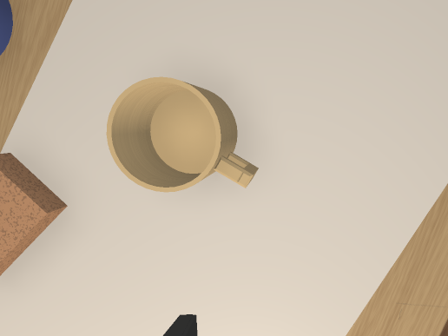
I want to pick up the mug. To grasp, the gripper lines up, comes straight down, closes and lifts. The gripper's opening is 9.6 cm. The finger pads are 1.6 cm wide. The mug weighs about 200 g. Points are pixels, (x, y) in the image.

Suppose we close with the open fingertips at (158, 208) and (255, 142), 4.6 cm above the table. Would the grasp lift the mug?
Yes
